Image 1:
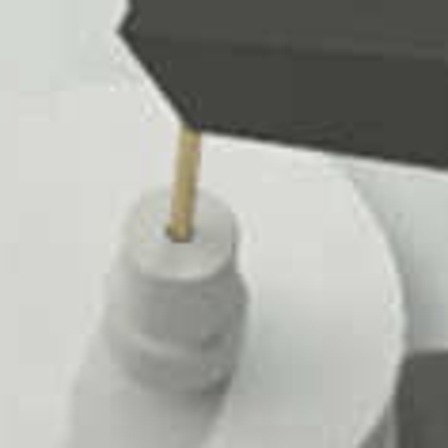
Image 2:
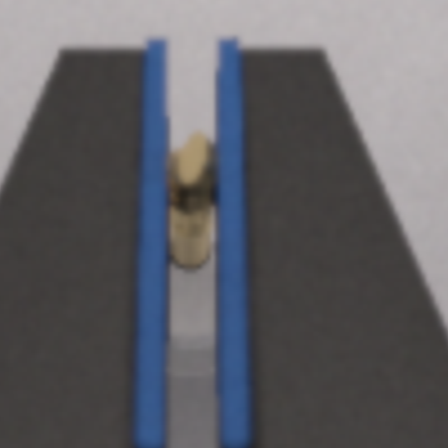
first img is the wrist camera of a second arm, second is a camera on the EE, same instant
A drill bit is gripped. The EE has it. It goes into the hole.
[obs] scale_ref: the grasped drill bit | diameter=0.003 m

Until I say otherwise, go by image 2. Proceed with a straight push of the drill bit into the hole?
Yes. It's lined up and straight, so guide it straight in.

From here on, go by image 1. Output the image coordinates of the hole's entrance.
[180, 231]

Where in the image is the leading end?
[180, 230]

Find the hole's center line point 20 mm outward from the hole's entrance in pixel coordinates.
[188, 135]

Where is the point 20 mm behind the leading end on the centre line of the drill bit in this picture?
[190, 134]

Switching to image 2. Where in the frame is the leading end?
[190, 248]

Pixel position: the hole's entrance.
[189, 248]

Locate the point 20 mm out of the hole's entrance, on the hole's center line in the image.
[189, 219]

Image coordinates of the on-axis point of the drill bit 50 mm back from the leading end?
[192, 165]

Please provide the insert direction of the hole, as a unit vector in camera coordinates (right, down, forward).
[0.00, 0.20, 0.98]

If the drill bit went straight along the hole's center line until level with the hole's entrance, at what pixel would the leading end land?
[190, 248]

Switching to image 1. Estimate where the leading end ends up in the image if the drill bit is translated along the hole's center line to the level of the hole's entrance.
[180, 230]
